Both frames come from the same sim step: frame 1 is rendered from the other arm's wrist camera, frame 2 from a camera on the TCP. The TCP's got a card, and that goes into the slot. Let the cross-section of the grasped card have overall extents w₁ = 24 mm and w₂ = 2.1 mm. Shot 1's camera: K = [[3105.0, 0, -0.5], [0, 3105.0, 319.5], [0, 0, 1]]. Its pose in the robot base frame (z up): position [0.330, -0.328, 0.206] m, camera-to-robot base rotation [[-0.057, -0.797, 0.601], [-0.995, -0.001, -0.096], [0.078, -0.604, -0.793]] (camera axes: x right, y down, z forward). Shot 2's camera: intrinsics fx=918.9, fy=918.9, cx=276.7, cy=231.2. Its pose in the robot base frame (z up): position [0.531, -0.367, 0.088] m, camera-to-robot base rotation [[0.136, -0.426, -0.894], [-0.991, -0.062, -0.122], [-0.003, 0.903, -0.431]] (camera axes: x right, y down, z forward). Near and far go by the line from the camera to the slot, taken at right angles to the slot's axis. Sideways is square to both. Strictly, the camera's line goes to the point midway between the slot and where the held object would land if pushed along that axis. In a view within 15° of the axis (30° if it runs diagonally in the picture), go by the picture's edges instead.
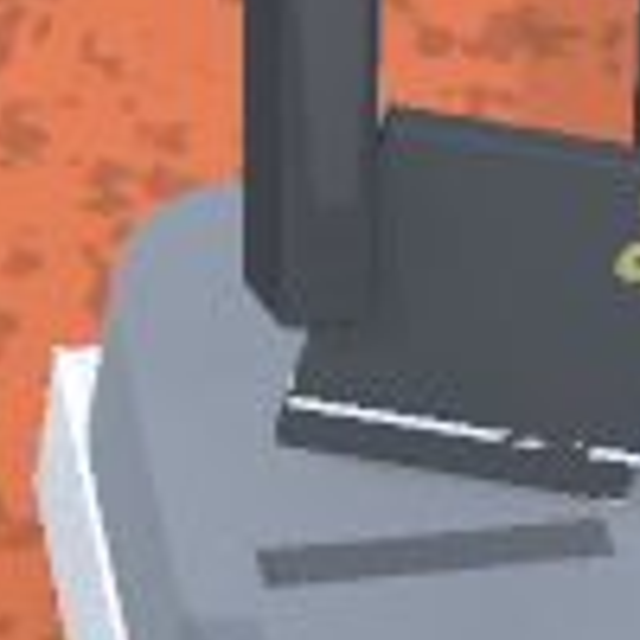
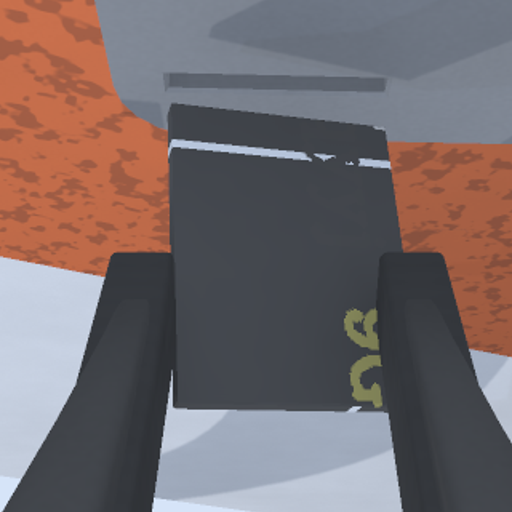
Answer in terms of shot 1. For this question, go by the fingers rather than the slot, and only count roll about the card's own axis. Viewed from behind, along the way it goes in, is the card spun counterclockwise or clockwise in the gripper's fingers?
clockwise
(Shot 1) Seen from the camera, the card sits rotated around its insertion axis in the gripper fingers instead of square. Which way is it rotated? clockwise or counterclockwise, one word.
clockwise
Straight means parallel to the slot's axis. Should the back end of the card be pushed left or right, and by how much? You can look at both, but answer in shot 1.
Left, 3°
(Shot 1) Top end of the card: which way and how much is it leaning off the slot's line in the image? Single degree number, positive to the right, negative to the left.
3°
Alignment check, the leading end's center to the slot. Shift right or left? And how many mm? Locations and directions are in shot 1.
1.3 mm right
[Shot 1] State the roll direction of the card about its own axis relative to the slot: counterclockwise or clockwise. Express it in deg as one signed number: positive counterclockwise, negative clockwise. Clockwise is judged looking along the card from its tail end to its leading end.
-15
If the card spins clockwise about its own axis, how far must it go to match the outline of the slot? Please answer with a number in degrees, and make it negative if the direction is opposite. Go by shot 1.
-15
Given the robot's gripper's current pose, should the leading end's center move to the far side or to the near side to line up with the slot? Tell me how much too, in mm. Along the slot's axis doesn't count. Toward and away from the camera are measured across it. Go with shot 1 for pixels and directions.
2.4 mm to the near side
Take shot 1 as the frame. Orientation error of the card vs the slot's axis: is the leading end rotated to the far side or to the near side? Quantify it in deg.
3° to the near side
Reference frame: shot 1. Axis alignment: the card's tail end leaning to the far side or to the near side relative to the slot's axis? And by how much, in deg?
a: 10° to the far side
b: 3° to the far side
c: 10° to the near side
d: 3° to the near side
b
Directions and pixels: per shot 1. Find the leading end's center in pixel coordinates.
[448, 463]
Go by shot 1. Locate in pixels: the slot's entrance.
[439, 548]
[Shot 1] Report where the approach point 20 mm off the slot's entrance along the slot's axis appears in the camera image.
[499, 377]
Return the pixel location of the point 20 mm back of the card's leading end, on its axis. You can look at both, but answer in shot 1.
[529, 274]
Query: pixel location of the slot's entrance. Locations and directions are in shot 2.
[277, 85]
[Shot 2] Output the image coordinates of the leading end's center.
[278, 119]
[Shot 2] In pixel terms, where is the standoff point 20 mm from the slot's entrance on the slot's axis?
[276, 244]
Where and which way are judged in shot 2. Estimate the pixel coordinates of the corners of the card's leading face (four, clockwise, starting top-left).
[171, 101], [384, 126], [377, 136], [167, 113]
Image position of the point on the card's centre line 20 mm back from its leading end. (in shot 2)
[293, 289]
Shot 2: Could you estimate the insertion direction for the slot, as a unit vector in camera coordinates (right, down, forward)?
[0.00, -0.90, 0.43]
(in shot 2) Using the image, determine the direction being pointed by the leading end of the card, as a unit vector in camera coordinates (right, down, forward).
[-0.07, -0.89, 0.45]
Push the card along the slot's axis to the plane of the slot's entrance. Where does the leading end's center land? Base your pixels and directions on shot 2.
[279, 71]
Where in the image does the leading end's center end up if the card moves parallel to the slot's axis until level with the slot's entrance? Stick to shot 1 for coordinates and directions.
[430, 515]
